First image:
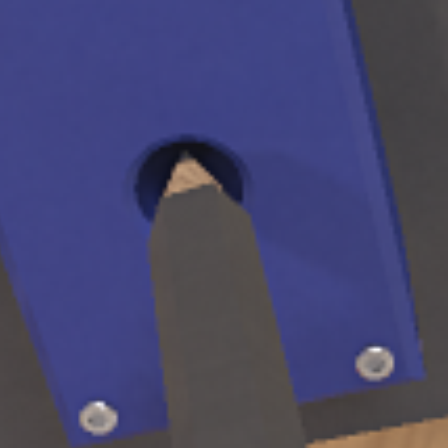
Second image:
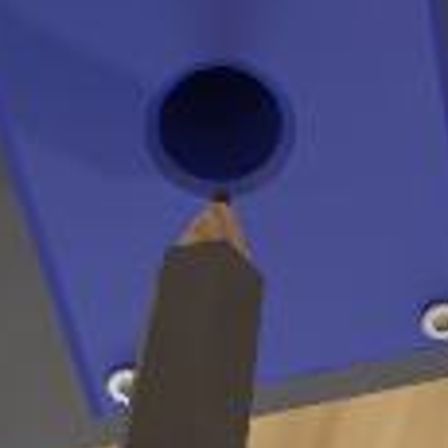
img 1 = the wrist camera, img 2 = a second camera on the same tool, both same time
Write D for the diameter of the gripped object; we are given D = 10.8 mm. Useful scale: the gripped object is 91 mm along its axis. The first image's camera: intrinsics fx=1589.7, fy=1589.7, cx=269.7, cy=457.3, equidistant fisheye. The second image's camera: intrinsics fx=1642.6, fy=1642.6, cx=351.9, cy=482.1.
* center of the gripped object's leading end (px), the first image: (185, 157)
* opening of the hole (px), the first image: (188, 194)
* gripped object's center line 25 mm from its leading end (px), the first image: (204, 262)
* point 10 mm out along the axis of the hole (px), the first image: (184, 234)
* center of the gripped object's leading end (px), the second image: (221, 195)
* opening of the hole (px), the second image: (220, 131)
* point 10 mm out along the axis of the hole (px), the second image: (225, 179)
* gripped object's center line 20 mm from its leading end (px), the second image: (205, 299)
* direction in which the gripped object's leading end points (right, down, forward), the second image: [0.01, -0.61, 0.79]
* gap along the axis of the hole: 2 mm
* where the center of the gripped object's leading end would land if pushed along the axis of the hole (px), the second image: (220, 183)
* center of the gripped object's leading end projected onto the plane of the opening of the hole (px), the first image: (186, 148)
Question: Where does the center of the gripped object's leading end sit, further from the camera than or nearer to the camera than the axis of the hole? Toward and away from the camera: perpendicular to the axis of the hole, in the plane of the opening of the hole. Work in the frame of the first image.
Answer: nearer
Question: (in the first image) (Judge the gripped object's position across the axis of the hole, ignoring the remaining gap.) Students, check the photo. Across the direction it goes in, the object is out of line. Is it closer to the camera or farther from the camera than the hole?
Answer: Closer
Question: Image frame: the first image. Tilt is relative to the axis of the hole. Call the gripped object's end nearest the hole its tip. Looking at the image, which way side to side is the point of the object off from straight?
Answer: Left
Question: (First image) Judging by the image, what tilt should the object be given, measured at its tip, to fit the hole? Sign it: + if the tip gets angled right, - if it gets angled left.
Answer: 6.9°
